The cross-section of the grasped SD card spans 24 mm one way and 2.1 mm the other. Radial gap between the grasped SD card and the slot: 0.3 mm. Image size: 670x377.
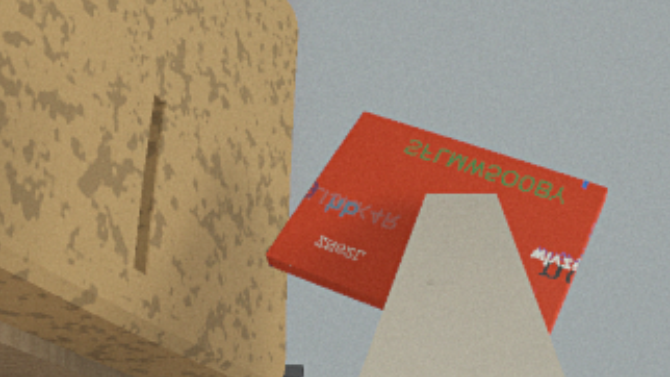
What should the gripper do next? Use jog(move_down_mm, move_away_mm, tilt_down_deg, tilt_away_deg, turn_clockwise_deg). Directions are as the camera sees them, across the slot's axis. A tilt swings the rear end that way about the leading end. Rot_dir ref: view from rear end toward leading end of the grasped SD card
jog(-3.9, 0.1, -26, 6, -18)
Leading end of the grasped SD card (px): (317, 183)
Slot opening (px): (150, 180)
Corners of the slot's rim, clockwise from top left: (155, 93), (165, 102), (146, 274), (134, 267)
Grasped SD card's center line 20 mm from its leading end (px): (473, 237)
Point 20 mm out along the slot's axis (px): (289, 155)
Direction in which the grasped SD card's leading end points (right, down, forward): [-0.92, -0.30, 0.24]
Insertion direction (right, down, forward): [-0.97, 0.14, 0.19]
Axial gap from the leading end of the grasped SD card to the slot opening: 23.0 mm
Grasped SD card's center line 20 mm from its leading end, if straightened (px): (482, 157)
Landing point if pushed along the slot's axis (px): (154, 210)
